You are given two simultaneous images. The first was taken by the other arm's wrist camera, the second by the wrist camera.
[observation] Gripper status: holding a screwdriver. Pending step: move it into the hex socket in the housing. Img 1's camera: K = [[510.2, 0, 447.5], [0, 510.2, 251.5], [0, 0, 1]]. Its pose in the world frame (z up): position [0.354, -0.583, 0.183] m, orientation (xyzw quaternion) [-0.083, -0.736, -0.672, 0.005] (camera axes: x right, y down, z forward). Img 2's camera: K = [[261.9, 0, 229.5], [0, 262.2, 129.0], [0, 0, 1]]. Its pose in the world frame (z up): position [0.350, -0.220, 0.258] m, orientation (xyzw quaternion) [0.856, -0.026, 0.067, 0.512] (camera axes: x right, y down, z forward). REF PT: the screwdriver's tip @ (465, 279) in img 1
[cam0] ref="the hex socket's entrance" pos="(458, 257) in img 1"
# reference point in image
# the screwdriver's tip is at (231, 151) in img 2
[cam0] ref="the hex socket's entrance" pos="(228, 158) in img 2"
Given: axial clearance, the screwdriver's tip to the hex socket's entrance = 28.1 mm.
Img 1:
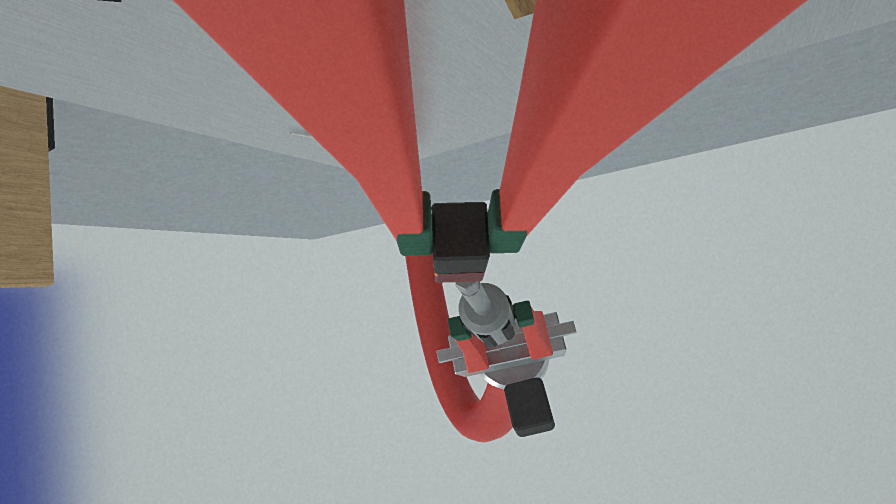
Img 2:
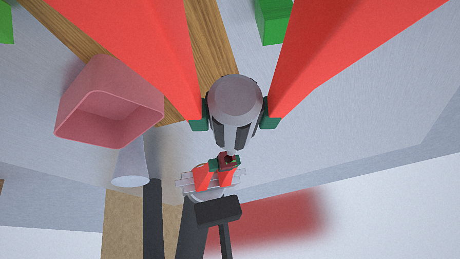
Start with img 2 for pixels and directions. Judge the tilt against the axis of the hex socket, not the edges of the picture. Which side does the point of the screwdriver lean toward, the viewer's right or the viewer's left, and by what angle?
The viewer's right, 10°

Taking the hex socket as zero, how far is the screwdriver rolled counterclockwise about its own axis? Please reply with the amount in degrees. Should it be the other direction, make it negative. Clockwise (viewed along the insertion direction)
1

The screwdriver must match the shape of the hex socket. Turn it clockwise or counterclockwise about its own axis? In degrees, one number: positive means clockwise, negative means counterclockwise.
1

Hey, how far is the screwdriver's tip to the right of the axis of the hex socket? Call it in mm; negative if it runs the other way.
-3

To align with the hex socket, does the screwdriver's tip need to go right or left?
right

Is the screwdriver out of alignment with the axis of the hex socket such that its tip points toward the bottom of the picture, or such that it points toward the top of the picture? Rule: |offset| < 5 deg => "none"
none
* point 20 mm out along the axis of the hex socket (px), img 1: (456, 274)
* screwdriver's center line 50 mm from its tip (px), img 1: (482, 305)
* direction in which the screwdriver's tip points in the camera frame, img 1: [-0.18, -0.28, -0.94]
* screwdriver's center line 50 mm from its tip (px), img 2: (232, 135)
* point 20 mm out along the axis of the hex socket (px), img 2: (232, 153)
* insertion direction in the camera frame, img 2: [-0.19, 0.31, 0.93]
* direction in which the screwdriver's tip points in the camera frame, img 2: [-0.01, 0.28, 0.96]
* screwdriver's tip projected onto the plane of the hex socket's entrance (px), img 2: (225, 159)
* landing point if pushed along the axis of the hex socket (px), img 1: (468, 256)
